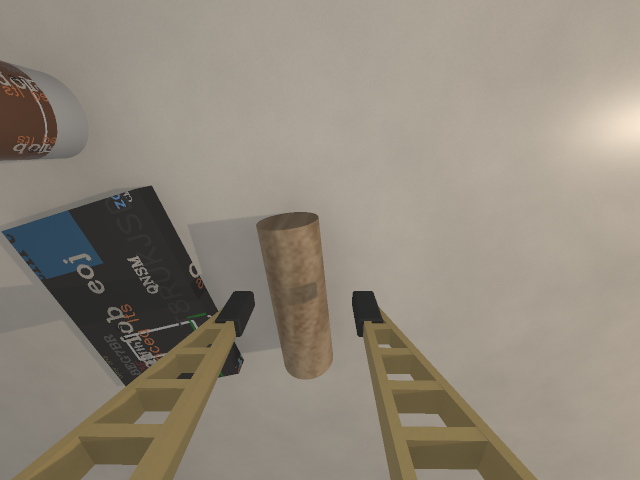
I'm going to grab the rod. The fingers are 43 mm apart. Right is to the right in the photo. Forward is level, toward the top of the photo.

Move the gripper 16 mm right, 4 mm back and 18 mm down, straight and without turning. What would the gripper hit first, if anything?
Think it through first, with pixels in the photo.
Path of the gripper's tip: (303, 298) to (337, 285)
Height above the table: 40 mm to 22 mm
After 15 mm, a finger hits the rod at (279, 285).
Answer: The rod

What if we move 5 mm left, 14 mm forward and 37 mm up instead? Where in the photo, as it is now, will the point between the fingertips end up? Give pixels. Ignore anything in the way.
(272, 335)

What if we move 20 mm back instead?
(304, 333)

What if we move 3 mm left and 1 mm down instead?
(297, 296)

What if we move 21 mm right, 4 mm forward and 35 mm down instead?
(345, 257)
